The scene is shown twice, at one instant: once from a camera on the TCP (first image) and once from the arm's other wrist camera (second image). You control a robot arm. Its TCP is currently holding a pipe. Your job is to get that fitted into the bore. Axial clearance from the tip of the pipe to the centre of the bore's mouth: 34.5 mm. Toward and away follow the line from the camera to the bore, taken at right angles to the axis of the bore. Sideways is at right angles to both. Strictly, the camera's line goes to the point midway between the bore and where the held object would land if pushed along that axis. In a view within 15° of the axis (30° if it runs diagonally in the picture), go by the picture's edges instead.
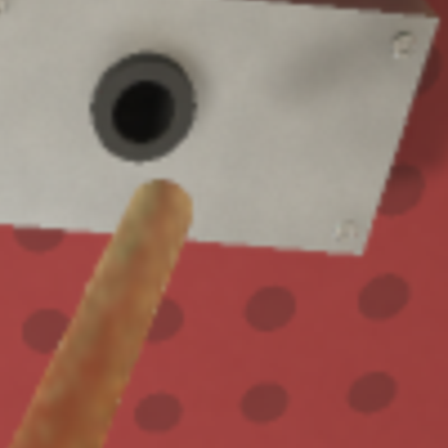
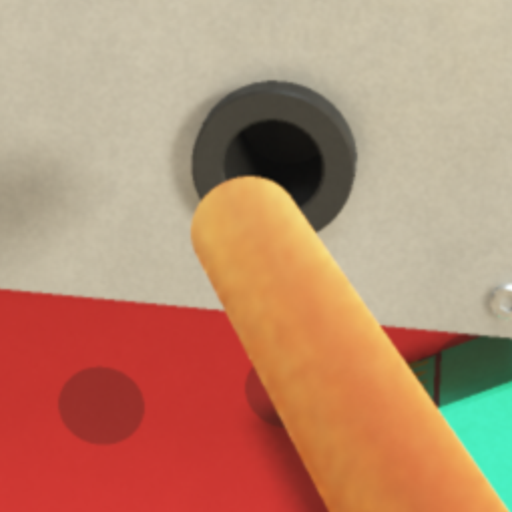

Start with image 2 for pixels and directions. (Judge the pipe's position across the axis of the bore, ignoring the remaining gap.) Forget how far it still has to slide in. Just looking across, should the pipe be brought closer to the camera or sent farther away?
farther away
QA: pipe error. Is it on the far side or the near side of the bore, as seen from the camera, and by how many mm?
Near side, 4.5 mm
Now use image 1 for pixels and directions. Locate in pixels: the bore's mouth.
[144, 113]
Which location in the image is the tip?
[161, 211]
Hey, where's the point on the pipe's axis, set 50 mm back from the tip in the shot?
[101, 345]
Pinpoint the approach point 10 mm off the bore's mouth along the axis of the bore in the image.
[150, 133]
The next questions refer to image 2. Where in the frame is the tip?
[245, 228]
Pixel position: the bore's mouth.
[272, 168]
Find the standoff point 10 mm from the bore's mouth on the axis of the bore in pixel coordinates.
[264, 194]
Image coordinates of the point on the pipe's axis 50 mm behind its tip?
[359, 418]
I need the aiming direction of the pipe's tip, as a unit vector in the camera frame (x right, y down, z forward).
[-0.35, -0.27, 0.90]
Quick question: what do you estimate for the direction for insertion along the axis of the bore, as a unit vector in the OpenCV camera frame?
[-0.04, -0.28, 0.96]
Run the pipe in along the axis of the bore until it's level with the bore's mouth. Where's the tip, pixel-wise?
[276, 134]
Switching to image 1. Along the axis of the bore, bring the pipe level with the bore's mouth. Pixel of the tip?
[139, 135]
